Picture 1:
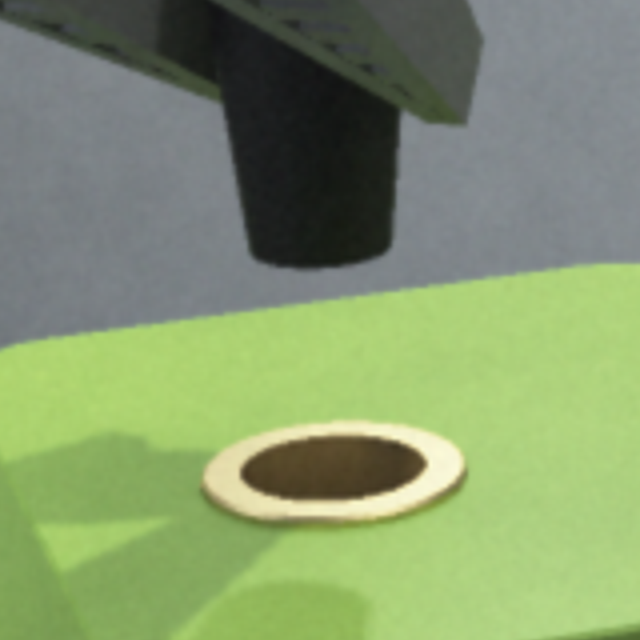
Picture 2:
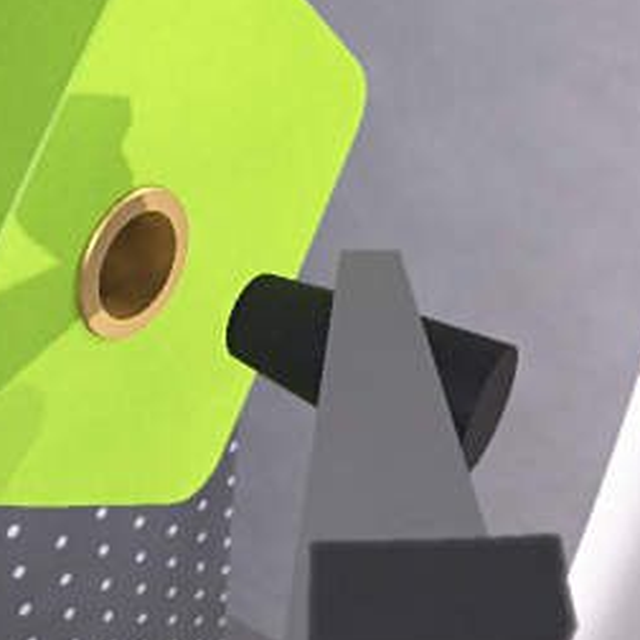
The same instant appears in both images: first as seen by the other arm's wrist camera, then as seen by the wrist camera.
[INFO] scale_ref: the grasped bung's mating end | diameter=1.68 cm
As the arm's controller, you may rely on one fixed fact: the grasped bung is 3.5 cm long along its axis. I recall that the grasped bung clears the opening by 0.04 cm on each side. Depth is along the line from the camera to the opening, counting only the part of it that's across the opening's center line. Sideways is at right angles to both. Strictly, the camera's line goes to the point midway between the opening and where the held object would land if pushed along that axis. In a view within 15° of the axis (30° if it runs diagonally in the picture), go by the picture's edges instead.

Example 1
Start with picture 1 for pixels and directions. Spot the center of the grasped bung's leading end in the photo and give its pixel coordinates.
(320, 247)
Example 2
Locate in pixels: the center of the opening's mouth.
(333, 467)
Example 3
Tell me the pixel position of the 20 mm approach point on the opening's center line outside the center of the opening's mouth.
(321, 257)
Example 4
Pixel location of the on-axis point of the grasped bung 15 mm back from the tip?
(311, 79)
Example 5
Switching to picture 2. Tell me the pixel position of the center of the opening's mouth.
(139, 265)
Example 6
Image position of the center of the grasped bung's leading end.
(253, 315)
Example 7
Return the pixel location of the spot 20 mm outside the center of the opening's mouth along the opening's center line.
(247, 315)
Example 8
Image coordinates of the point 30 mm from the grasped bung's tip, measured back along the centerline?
(450, 397)
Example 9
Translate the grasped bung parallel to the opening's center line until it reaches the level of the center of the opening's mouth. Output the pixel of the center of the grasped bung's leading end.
(139, 264)
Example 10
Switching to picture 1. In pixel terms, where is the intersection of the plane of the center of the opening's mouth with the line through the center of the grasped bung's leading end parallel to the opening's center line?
(333, 466)
